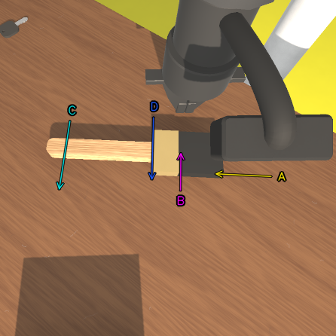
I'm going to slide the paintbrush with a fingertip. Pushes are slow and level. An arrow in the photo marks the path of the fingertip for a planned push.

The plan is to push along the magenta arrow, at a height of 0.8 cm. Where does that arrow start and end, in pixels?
From (180, 190) to (180, 153)

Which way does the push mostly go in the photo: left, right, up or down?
up

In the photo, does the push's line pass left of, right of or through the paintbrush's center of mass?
Right of it

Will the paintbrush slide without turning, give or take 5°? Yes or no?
No
